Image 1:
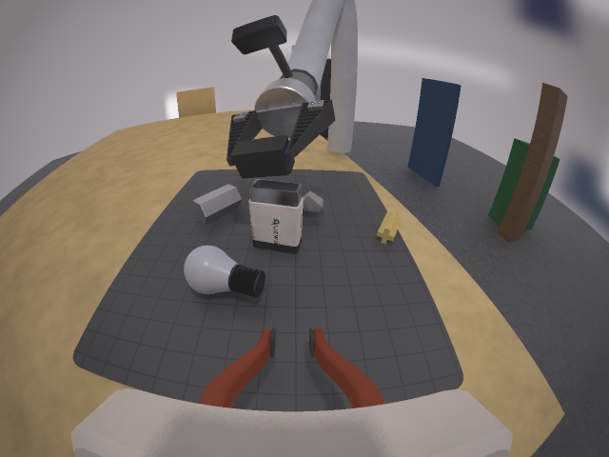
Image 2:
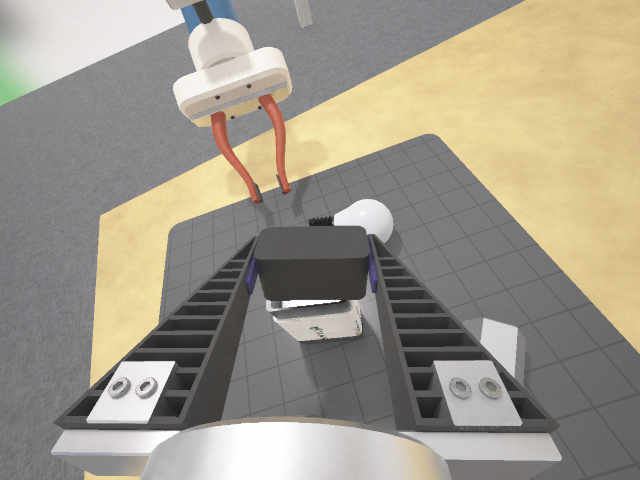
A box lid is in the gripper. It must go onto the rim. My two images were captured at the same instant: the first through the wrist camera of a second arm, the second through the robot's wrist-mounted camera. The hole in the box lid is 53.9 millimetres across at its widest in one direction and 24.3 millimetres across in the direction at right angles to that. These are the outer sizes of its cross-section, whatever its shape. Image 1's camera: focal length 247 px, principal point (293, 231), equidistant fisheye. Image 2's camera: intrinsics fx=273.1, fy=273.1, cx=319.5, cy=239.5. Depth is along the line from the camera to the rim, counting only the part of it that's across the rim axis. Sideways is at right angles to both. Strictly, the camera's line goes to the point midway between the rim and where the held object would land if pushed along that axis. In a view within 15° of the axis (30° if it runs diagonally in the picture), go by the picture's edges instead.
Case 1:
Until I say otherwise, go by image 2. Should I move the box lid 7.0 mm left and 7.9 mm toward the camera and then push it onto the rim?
No. That move goes the wrong way. Tilt the box lid's rear end 18° left and 11° toward the camera, pivoting on its bottom. Shift the box lid 7.0 mm left and 7.9 mm away from the camera. Then slide it straight on.
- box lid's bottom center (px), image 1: (267, 169)
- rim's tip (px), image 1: (275, 185)
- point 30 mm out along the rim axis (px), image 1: (275, 158)
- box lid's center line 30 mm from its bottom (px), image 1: (258, 145)
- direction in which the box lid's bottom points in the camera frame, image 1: [0.23, 0.62, 0.75]
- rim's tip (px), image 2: (305, 289)
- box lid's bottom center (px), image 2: (315, 282)
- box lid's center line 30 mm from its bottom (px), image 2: (312, 241)
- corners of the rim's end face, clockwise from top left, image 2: (268, 278), (345, 268), (348, 302), (265, 312)
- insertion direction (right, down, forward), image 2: [0.23, 0.55, 0.80]
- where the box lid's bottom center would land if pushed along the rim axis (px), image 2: (321, 293)
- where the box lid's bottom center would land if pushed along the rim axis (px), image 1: (267, 182)
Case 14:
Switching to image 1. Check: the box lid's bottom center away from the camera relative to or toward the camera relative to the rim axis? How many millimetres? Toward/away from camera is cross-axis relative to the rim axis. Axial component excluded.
away, 6.5 mm
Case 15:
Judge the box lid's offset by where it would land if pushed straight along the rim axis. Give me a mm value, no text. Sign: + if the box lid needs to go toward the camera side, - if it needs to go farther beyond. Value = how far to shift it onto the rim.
6.5
